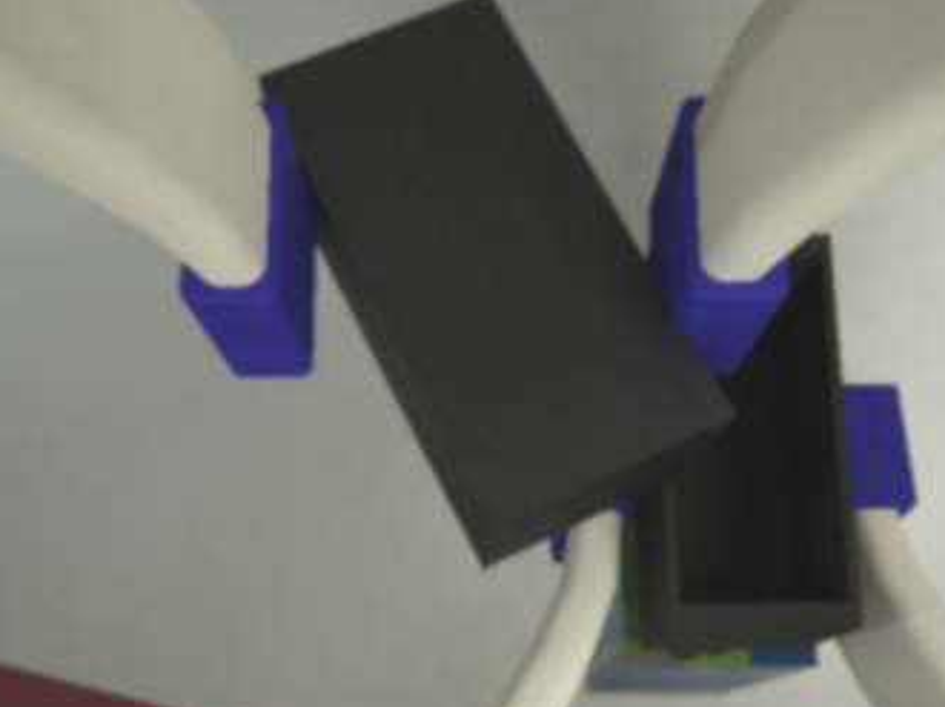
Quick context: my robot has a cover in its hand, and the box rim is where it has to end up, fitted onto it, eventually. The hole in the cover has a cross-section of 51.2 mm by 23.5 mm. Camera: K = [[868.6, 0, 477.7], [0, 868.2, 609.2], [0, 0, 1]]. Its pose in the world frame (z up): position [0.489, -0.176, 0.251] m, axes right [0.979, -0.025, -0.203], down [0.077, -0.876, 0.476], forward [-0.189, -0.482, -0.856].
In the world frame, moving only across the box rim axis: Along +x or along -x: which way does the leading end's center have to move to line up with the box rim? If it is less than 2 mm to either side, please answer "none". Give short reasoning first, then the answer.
Move right ≈ 34.7 mm, along [0.96, -0.27, 0.02]
Move farther from the camera ≈ -0.7 mm, along [0.22, 0.73, -0.65]
x: 34.7 × 0.96 + -0.7 × 0.22 = 33.2 mm
Answer: +x

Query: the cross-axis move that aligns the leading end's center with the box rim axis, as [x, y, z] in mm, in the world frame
[33.3, -9.9, 1.0]

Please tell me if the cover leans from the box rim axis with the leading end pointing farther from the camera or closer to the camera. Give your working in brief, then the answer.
Leading end at (481, 323)
10 mm back along its center line: (486, 276)
If it were straight, that would be at (481, 278)
The difference has a component of 3.3 px farther from the camera
At about 8.5 px/mm, that's 3.3 / 8.5 = 0.4 mm
Its back end leans asin(0.4 / 10) = 2° that way, so its leading end points closer to the camera
Answer: Closer

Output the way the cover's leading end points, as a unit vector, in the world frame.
[-0.22, -0.64, -0.73]

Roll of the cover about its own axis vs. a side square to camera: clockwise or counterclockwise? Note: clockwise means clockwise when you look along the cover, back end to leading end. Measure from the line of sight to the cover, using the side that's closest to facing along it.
Counterclockwise

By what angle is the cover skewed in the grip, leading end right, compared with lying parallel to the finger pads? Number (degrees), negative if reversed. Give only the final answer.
-3

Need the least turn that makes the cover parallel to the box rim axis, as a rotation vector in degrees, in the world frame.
[2, -3, 2]

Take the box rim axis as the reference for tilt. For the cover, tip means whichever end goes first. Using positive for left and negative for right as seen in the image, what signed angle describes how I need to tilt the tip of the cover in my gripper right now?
-3°

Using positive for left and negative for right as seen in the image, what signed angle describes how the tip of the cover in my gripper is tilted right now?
3°

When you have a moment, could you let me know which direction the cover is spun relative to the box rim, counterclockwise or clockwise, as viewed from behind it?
Counterclockwise

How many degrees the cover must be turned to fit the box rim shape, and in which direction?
26° clockwise

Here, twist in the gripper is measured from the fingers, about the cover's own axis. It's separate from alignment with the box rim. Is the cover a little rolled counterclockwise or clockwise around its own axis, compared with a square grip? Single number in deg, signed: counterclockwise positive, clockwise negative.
26
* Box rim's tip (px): (753, 423)
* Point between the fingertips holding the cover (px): (483, 290)
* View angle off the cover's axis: 30°
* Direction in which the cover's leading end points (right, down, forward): [-0.05, 0.20, 0.98]
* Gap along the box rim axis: 2.1 mm
